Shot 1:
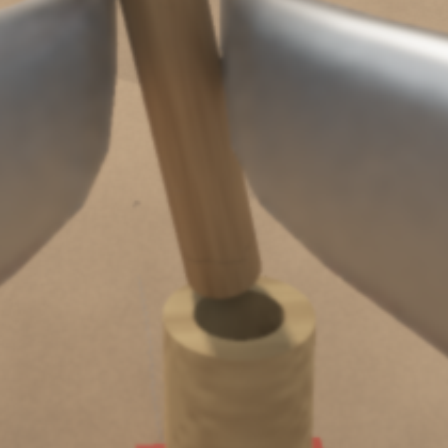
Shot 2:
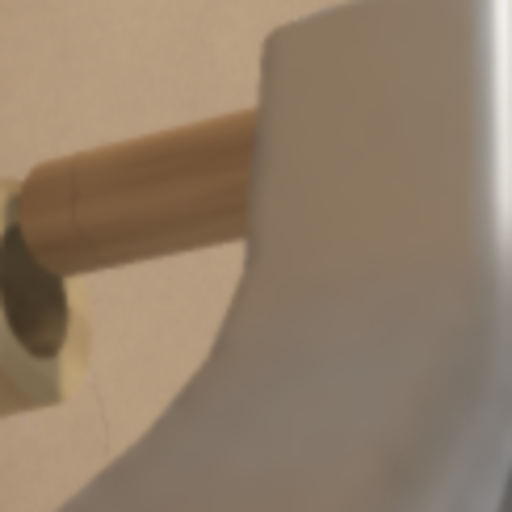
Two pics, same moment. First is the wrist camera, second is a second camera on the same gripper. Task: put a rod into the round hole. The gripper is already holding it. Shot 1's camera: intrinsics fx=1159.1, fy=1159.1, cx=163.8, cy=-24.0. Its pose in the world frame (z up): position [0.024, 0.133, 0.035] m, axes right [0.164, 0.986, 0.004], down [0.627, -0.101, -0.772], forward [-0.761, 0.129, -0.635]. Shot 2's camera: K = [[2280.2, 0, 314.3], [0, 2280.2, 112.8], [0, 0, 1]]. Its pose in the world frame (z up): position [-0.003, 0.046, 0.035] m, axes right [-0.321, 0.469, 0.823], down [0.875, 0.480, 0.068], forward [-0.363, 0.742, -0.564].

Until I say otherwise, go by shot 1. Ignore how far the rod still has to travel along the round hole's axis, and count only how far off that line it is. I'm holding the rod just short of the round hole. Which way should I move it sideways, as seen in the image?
Right.
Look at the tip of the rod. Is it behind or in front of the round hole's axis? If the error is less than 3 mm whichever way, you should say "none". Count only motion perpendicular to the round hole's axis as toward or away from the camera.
behind
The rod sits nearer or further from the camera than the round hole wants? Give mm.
Further, 4.3 mm.
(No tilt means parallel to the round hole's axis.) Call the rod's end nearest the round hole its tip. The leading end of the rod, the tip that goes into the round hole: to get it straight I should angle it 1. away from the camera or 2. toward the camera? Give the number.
2
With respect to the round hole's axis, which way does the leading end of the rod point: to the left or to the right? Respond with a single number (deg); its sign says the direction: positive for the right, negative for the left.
9
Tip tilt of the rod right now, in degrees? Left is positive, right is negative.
-9°
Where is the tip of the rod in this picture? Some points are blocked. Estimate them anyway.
(223,270)
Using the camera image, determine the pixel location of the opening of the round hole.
(238,313)
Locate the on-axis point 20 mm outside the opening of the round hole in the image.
(239,126)
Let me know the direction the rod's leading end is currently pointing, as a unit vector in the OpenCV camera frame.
[0.19, 0.86, 0.47]
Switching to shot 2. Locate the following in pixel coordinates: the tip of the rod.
(60,218)
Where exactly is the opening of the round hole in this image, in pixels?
(32,290)
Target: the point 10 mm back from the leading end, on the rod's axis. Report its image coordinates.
(176,190)
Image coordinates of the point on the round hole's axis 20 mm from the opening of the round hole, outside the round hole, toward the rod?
(312,217)
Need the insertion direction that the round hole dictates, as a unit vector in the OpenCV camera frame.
[-0.90, 0.25, 0.35]
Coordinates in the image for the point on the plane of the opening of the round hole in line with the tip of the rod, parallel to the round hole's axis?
(31,226)
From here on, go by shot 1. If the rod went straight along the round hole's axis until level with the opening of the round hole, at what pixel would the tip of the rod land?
(223,289)
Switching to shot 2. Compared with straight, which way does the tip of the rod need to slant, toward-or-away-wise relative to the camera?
Toward the camera
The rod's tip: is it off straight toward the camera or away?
Away, by 15°.
